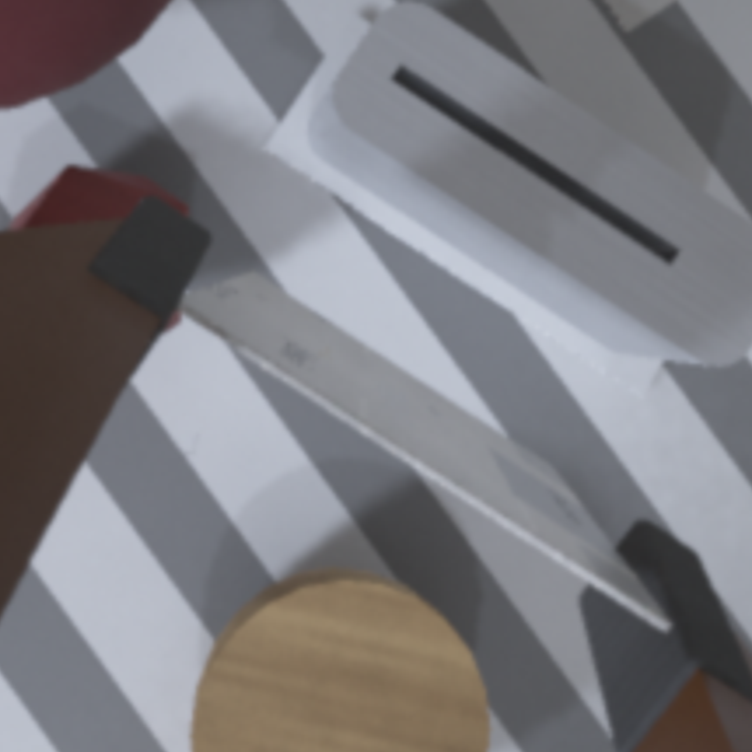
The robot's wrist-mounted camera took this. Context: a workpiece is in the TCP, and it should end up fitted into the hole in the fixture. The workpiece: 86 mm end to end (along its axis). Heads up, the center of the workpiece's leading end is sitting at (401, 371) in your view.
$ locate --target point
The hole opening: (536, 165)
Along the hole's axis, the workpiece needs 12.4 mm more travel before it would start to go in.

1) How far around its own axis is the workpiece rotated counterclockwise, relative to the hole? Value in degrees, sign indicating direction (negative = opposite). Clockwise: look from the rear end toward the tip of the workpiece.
0
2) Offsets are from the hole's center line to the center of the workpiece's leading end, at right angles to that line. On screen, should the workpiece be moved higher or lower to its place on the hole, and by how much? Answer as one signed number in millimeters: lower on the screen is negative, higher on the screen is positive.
+33 mm
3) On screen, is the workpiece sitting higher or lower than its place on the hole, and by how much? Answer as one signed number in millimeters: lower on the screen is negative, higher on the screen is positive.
-33 mm
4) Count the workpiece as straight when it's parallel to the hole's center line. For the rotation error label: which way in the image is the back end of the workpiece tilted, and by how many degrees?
Left, 7°
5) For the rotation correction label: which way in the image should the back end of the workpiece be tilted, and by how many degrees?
Right, 7°
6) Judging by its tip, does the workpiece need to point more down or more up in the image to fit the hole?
down
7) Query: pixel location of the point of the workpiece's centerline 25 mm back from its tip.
(404, 389)
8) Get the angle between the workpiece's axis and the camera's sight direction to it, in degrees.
6
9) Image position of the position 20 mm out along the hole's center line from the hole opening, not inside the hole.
(568, 153)
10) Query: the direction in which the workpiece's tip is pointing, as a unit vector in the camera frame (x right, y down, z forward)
[-0.02, 0.09, 1.00]
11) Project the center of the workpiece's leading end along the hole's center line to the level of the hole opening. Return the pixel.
(389, 367)
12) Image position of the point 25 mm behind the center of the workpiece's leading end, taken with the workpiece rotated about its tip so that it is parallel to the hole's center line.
(428, 380)
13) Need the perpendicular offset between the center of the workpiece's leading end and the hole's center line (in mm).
41
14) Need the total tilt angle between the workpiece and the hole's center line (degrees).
8
